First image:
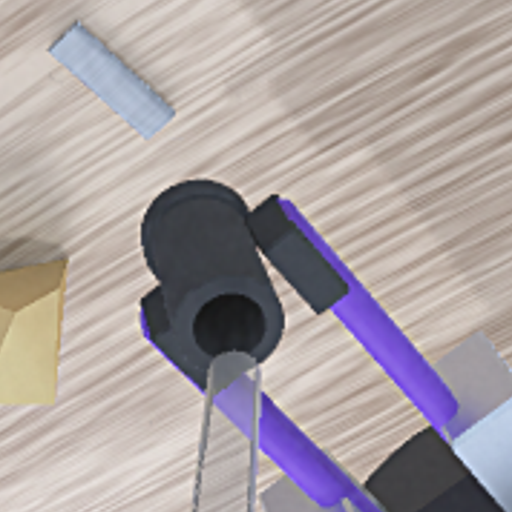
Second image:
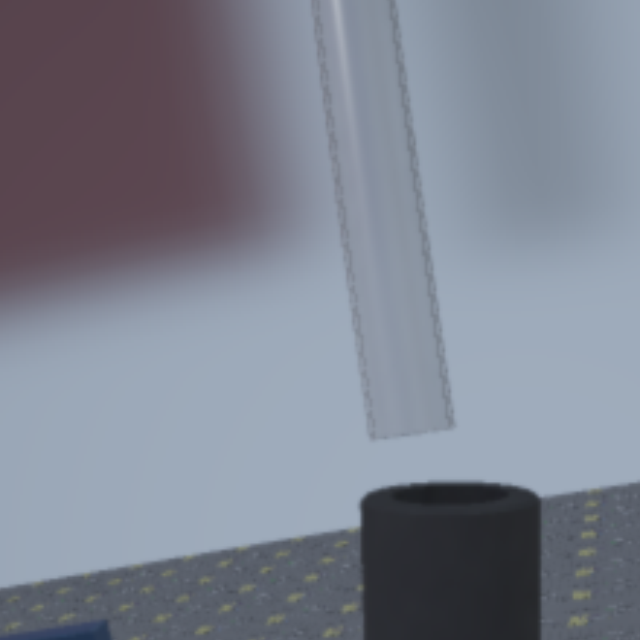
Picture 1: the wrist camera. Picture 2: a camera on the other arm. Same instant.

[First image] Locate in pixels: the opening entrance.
(229, 326)

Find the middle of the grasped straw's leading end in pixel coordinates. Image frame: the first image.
(235, 374)

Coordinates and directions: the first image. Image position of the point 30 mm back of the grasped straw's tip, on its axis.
(224, 491)

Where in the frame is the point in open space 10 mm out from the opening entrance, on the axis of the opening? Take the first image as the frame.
(240, 359)

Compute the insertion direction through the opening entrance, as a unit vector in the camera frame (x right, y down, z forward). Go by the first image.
[-0.18, -0.55, 0.81]

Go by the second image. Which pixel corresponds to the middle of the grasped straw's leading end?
(412, 434)

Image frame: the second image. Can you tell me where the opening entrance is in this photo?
(450, 494)

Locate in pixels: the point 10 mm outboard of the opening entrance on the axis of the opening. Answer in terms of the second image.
(449, 381)

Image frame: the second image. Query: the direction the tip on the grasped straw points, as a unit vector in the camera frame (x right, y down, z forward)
[0.14, 0.99, 0.10]

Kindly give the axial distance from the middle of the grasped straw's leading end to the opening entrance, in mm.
6 mm

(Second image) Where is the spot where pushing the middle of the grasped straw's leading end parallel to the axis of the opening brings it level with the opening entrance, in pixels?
(413, 501)

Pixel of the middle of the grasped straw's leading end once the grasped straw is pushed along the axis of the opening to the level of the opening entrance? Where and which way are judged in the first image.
(228, 355)

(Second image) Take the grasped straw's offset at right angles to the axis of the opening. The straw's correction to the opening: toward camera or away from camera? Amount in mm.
Away from camera, 3 mm.

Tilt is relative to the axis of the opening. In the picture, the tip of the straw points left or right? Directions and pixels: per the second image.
right

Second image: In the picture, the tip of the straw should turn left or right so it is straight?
left

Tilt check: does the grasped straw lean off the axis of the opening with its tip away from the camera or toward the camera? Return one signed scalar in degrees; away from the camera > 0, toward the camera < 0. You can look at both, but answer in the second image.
-8

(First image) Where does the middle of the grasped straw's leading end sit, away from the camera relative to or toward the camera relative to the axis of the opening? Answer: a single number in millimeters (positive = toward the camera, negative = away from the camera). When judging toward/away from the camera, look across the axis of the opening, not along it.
-4

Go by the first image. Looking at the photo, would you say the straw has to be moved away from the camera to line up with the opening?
No
